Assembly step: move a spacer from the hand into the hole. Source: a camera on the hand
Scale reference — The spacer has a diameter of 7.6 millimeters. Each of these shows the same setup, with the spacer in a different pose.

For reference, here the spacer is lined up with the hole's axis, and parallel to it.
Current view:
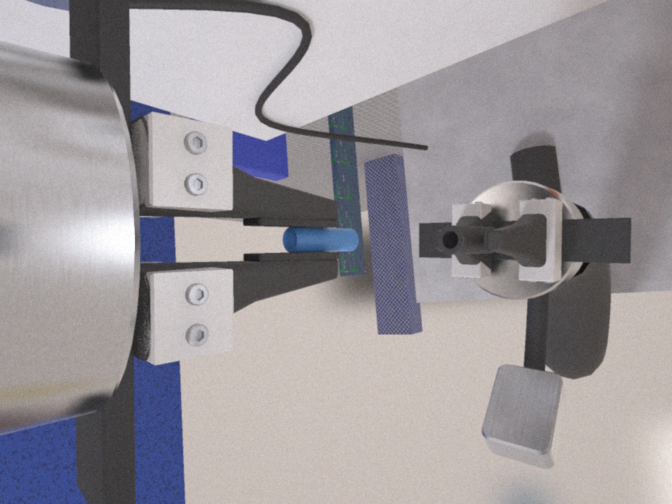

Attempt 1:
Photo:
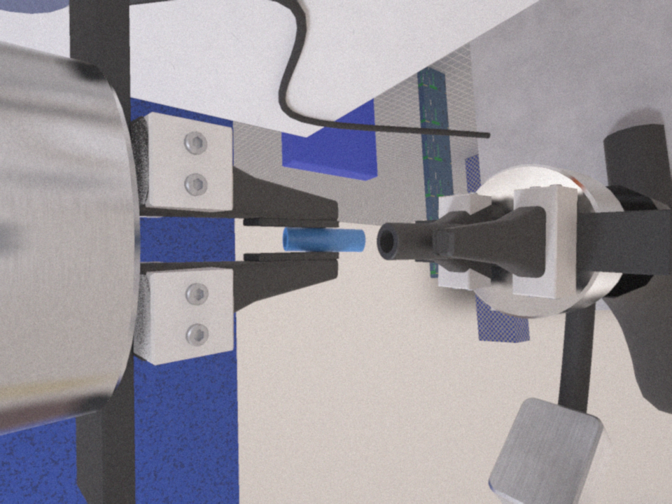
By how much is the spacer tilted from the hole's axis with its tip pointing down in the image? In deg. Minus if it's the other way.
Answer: 1.2
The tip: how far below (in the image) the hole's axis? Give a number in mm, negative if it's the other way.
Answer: -0.2
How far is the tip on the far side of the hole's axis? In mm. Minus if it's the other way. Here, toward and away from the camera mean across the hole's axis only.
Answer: 1.4
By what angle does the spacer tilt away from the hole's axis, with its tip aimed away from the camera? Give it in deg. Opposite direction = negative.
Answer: -8.9

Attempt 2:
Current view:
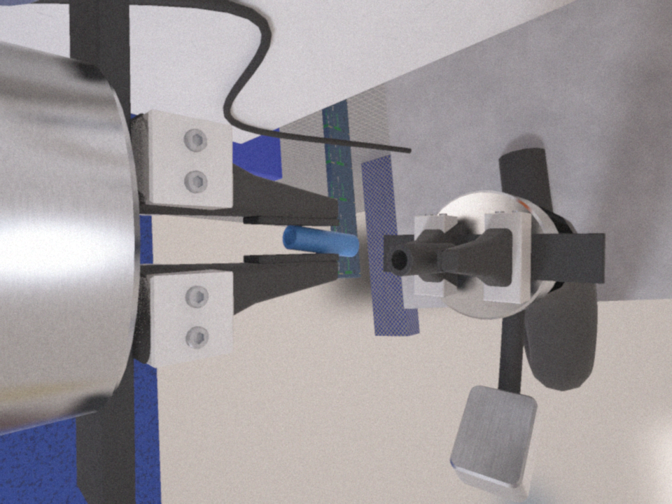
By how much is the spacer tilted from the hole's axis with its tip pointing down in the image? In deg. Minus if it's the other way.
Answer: 6.5
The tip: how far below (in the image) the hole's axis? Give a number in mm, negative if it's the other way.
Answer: -5.7
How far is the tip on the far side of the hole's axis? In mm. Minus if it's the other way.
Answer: -3.2
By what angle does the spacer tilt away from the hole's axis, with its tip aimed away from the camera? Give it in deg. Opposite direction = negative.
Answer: -1.5

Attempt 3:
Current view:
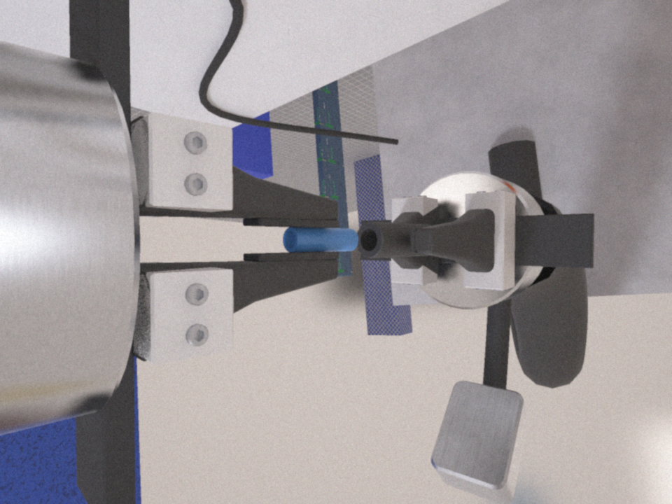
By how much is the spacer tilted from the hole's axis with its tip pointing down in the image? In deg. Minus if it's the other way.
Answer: 0.0
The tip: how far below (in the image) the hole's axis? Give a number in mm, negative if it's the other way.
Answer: -0.1
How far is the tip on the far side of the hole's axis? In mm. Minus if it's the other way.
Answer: 0.0
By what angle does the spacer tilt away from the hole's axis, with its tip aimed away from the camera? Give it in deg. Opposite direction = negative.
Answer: 0.1

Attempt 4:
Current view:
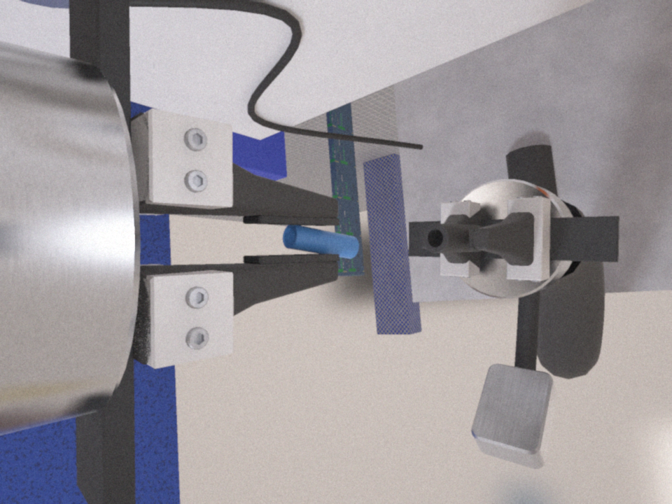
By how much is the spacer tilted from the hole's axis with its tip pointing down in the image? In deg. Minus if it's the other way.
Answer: 8.2
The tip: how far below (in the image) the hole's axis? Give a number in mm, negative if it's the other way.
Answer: 3.4
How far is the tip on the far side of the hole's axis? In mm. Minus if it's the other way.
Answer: -3.9
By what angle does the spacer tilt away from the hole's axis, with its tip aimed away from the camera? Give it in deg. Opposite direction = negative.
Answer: -1.1

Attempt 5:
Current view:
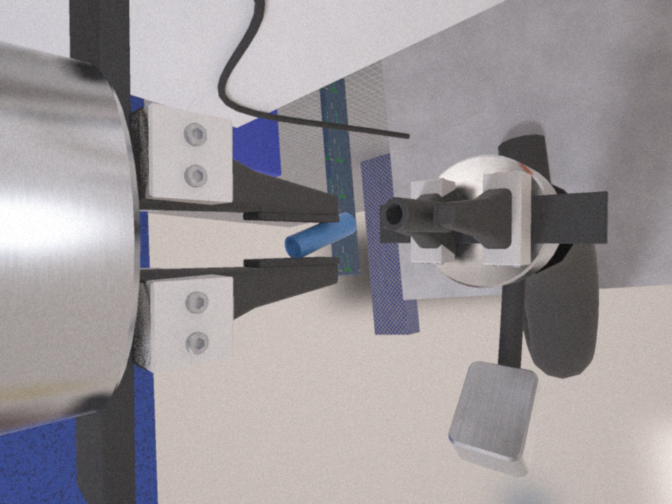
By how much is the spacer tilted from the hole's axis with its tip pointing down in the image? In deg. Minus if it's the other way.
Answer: -18.2
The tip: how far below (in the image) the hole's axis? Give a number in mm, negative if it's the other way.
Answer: 4.1
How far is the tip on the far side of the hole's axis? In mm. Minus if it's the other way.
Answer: 0.2
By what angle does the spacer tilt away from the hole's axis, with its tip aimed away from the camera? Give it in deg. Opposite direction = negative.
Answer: 4.3

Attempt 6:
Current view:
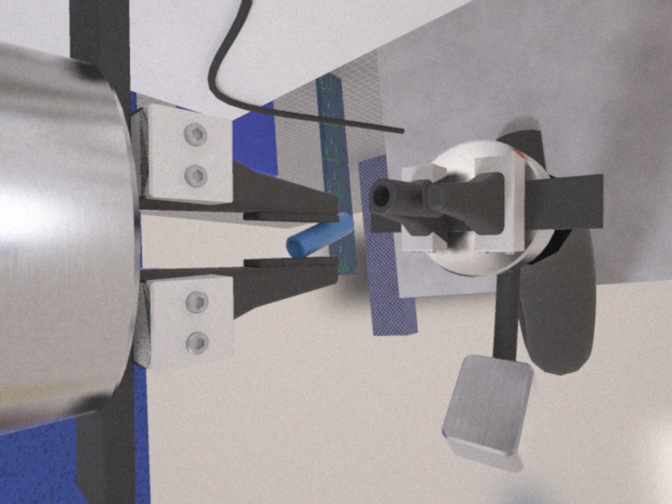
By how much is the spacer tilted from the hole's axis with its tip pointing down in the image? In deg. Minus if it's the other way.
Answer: -17.7
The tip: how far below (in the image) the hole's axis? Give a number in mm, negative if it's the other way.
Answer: 10.4
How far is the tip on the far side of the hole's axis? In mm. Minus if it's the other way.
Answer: 1.3
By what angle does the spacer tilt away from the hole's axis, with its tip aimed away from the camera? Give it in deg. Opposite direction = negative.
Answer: 9.9

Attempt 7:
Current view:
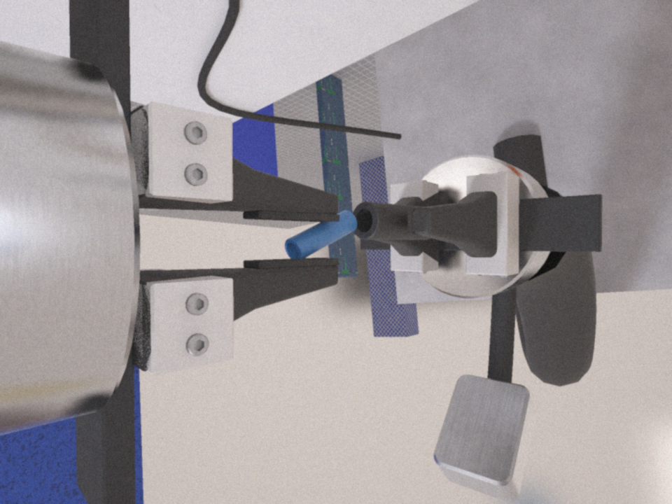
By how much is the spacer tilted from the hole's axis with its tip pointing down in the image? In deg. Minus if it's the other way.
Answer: -21.8
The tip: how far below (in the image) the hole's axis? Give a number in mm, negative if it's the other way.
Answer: 0.3
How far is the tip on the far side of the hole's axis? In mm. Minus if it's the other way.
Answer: 3.4
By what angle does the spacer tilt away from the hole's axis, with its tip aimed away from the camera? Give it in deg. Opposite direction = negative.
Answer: 2.5
